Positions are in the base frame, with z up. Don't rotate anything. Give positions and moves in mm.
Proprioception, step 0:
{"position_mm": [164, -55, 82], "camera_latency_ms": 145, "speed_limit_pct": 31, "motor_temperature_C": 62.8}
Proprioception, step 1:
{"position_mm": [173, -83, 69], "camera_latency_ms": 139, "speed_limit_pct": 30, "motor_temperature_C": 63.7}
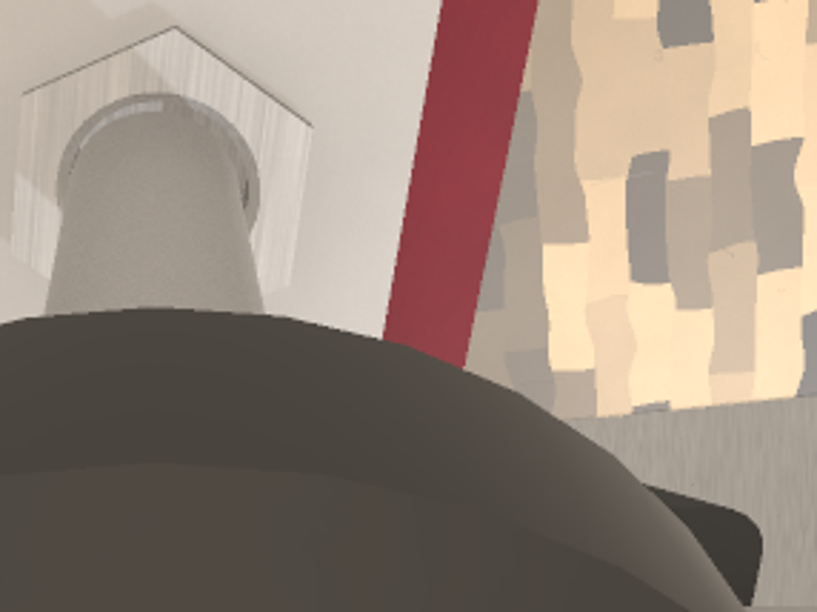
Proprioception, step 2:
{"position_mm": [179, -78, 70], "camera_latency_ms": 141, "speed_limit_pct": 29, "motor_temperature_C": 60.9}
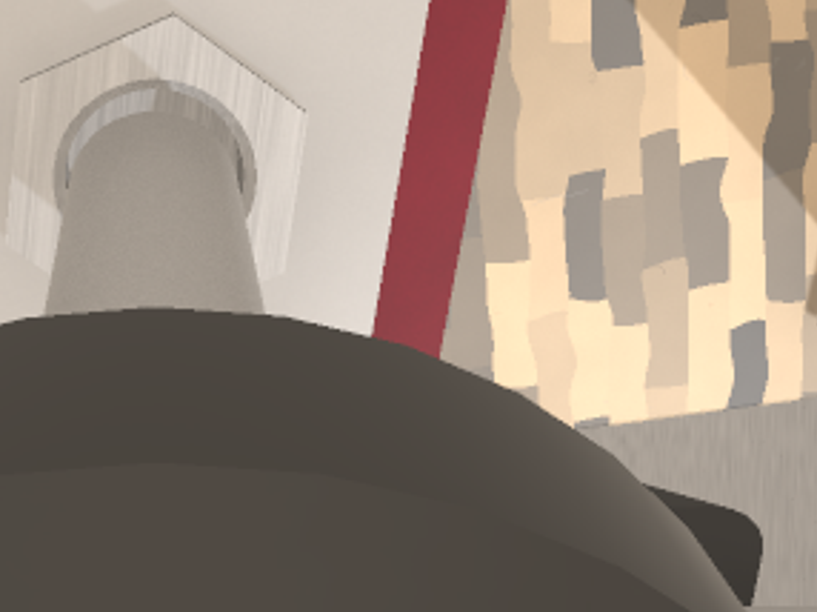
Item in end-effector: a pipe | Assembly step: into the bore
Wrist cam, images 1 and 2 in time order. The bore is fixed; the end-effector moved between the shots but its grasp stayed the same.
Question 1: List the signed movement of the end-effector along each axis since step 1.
[6, 5, 1]
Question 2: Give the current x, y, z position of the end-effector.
[179, -78, 70]
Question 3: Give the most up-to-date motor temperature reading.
60.9 C
